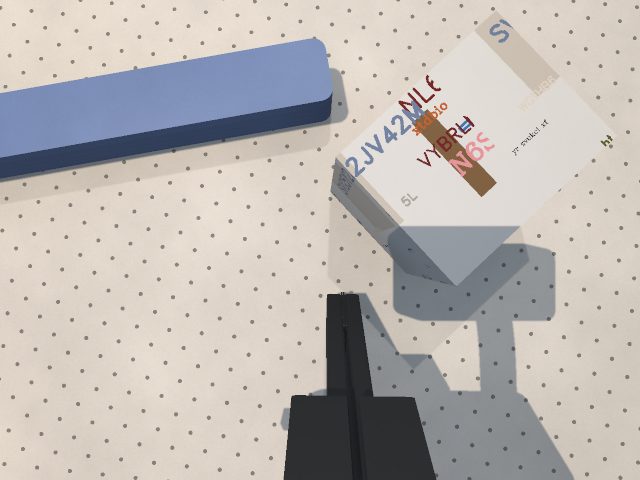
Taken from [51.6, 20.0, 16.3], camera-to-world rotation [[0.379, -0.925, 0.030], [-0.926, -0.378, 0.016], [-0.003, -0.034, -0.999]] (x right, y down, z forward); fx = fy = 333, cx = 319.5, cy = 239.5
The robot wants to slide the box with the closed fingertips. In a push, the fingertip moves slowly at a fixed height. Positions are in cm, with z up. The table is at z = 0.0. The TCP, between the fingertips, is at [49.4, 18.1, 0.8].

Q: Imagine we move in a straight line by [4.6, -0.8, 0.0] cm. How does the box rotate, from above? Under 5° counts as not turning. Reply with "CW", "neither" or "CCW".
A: neither

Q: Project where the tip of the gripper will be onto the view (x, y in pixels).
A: [395, 225]

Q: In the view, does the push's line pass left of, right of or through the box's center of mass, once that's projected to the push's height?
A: Through it

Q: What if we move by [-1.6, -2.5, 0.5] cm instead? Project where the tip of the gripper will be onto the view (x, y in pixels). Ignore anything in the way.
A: [380, 366]
